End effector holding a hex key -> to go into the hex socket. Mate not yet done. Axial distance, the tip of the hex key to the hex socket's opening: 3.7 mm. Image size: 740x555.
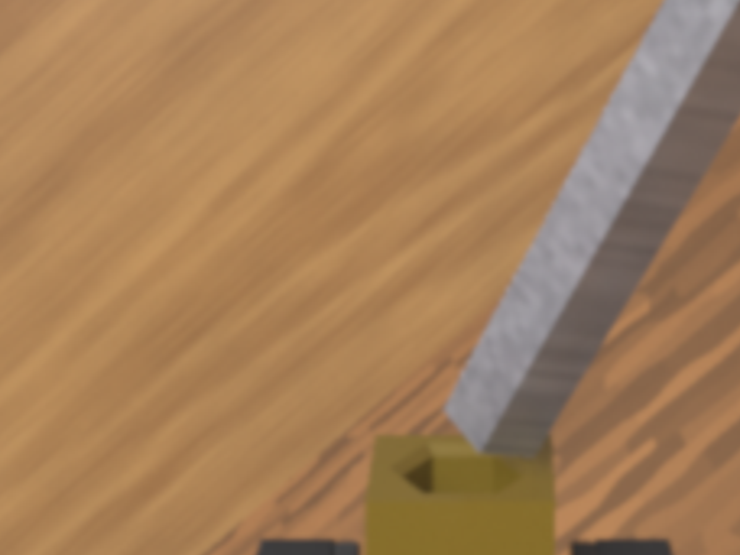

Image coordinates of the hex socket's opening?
[462, 467]
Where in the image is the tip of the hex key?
[495, 419]
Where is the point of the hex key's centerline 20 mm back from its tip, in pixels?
[601, 232]
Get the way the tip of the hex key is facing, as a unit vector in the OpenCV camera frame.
[-0.36, 0.69, 0.63]
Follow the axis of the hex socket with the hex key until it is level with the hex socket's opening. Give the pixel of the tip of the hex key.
[495, 466]
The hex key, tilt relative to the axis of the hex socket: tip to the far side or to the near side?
Far side
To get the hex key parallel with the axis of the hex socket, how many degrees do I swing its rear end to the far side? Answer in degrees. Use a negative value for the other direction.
27
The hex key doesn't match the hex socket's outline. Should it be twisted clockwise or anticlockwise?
clockwise
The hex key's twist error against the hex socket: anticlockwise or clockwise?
The twist error is anticlockwise.
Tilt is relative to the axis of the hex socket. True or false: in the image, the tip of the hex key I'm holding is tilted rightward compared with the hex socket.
False
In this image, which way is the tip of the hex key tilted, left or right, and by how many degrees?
Left, 21 degrees
